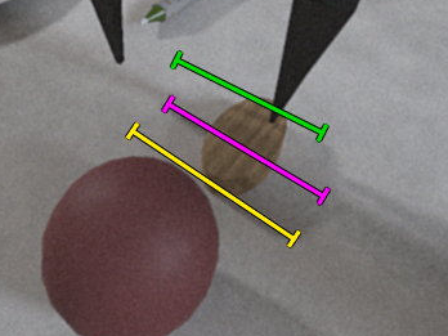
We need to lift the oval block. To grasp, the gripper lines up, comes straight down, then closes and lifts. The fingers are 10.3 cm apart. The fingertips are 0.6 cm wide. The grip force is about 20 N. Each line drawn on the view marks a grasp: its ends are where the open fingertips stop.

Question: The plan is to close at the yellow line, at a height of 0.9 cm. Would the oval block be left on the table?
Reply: Yes
